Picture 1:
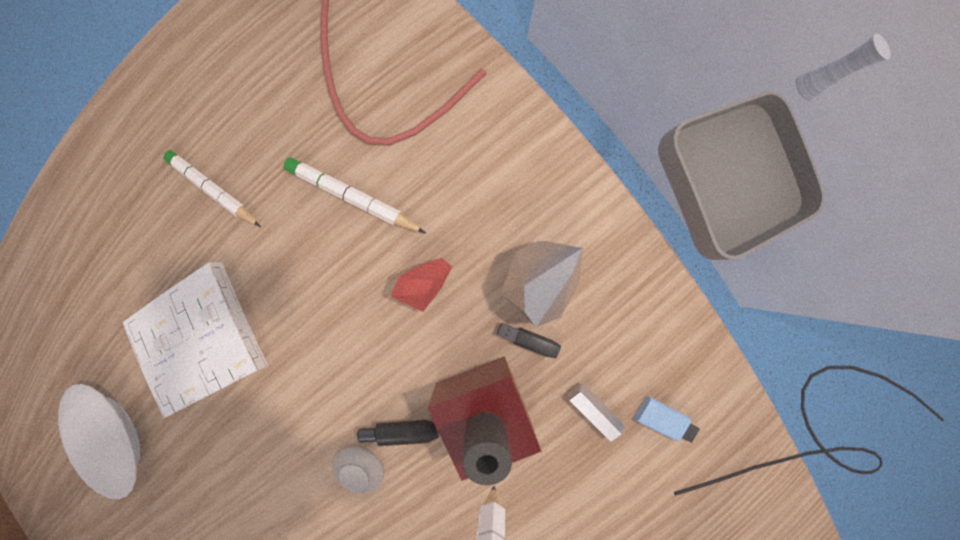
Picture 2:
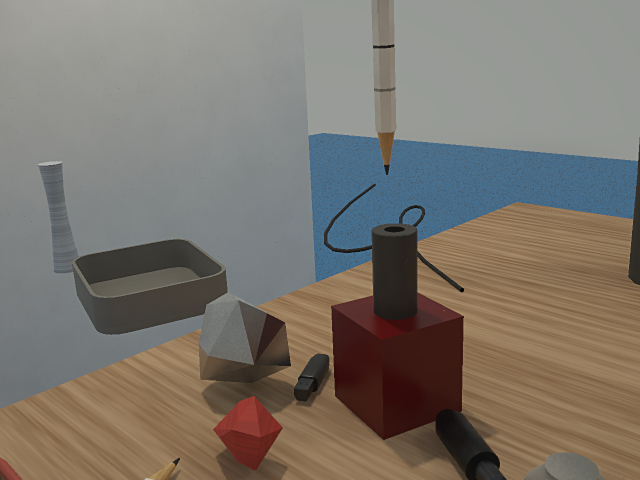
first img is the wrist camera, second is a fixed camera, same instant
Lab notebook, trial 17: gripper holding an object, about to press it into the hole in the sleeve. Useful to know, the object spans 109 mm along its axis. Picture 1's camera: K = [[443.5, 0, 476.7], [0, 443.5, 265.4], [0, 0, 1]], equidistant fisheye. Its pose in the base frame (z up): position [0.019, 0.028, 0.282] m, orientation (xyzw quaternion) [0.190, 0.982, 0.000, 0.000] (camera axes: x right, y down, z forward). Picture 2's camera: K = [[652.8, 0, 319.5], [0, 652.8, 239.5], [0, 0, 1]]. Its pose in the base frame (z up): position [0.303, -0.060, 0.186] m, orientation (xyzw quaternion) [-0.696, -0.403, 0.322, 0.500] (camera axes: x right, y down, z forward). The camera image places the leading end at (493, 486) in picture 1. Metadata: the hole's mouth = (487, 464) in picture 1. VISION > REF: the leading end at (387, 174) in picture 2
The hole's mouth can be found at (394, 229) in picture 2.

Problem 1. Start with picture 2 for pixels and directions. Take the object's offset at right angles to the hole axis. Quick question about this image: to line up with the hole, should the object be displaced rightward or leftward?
It should be displaced rightward.
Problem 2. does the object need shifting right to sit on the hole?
yes
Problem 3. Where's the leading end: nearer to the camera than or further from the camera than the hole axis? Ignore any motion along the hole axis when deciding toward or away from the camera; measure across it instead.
further
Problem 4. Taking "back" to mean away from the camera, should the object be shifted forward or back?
forward
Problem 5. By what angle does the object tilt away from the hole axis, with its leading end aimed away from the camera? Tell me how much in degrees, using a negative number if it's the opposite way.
4
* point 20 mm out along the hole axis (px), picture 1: (488, 485)
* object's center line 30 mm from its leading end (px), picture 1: (491, 526)
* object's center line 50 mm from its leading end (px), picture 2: (384, 67)
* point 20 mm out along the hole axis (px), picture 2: (393, 189)
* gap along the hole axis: 26.8 mm
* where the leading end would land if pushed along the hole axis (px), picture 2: (387, 228)
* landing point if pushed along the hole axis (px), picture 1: (491, 459)
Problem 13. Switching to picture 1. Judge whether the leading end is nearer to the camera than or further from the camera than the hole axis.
nearer
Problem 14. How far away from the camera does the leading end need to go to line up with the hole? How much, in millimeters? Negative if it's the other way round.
2.7
